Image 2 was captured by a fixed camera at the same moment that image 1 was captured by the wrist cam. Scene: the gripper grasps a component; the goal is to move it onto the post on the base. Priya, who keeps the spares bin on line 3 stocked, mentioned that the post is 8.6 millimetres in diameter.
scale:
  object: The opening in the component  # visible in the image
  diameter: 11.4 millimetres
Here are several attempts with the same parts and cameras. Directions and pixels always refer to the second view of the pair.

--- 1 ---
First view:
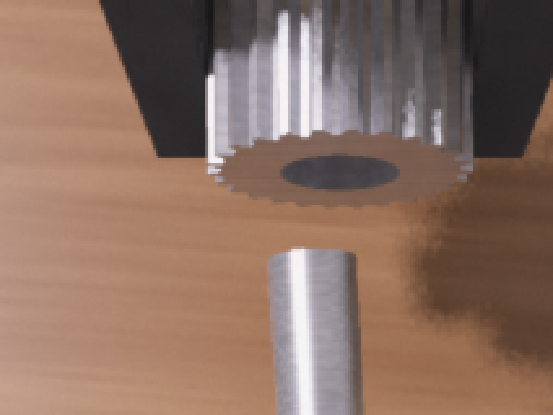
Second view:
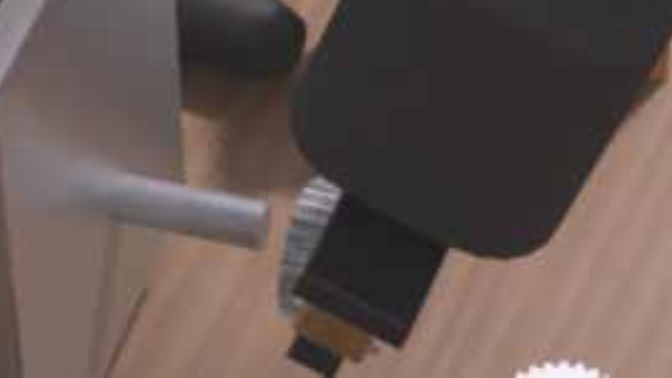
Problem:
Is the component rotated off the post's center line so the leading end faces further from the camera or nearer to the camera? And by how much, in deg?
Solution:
further, 2.1 degrees
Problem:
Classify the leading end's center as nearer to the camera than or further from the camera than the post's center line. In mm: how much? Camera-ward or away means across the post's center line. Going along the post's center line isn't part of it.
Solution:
nearer, 2.5 mm
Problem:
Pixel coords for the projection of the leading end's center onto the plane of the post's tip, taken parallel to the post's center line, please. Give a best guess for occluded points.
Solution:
(259, 237)

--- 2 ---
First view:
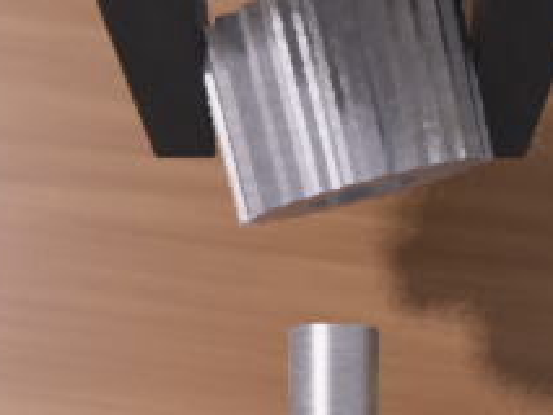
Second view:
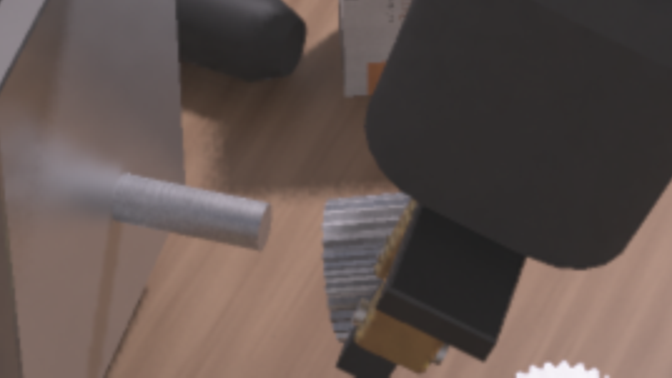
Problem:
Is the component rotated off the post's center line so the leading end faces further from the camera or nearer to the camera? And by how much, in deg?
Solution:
nearer, 2.9 degrees
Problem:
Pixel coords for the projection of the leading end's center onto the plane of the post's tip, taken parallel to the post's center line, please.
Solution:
(260, 255)

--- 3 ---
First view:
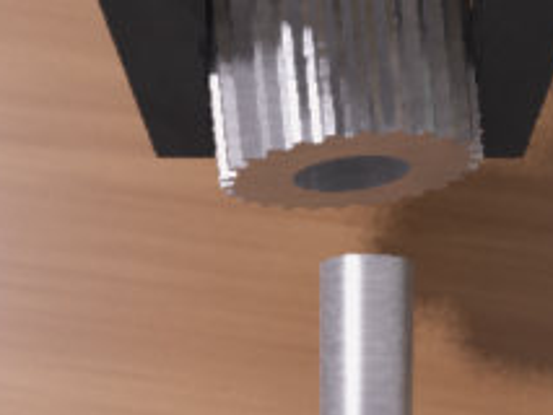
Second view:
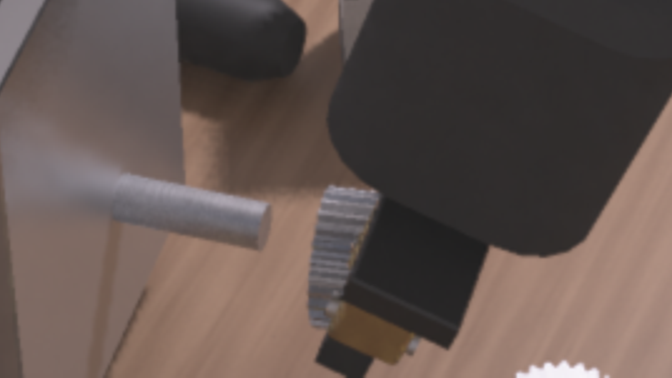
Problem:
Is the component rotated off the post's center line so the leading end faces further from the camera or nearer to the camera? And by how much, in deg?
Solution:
nearer, 3.3 degrees
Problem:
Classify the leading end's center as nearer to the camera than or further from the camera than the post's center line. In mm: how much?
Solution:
further, 5.4 mm
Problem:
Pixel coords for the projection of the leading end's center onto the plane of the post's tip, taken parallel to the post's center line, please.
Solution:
(268, 246)
